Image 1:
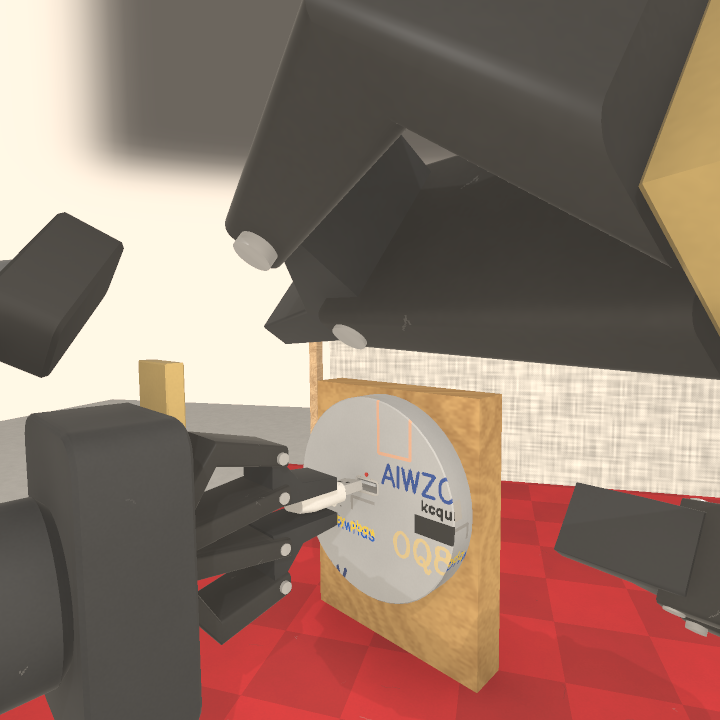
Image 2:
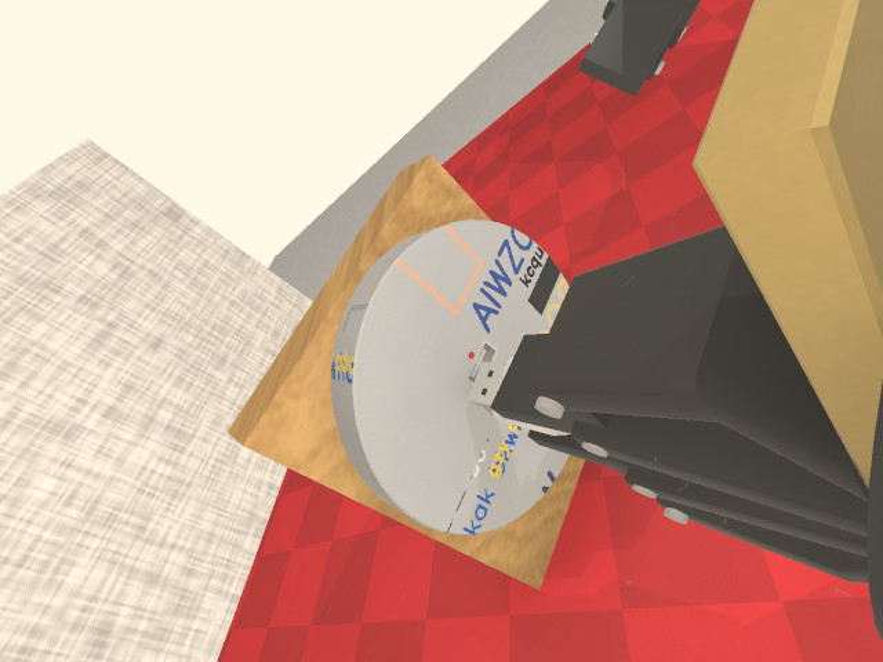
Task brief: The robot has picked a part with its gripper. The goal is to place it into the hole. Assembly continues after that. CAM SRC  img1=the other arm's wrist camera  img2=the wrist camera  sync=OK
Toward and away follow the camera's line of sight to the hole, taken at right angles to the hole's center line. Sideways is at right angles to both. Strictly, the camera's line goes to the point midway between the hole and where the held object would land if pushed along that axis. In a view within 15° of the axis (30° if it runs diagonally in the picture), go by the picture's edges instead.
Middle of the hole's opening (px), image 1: (366, 485)
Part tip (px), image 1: (353, 483)
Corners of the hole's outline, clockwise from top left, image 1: (357, 477), (376, 483), (376, 494), (357, 487)
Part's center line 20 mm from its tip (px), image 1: (320, 494)
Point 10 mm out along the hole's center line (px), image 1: (351, 491)
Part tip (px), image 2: (479, 383)
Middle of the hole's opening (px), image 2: (482, 364)
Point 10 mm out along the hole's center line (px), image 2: (506, 366)
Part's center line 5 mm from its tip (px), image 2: (491, 385)
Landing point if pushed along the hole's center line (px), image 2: (473, 382)
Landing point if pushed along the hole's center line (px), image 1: (357, 482)
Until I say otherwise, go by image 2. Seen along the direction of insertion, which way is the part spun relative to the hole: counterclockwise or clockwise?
It's spun counterclockwise.
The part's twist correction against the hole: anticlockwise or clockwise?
The twist correction is clockwise.
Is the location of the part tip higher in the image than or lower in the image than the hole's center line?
Lower
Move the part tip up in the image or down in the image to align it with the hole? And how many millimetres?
5.5 mm up
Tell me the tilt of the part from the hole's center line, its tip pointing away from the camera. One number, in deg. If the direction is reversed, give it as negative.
0
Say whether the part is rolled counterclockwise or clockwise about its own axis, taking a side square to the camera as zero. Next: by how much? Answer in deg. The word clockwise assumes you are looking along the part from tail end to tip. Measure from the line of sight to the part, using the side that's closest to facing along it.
13 degrees clockwise
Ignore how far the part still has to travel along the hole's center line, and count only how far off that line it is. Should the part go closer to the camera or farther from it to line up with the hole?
Farther
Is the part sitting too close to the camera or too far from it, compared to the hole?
Too close
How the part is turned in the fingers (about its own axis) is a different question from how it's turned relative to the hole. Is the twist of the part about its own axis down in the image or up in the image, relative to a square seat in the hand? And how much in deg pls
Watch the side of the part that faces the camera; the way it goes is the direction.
9 degrees down
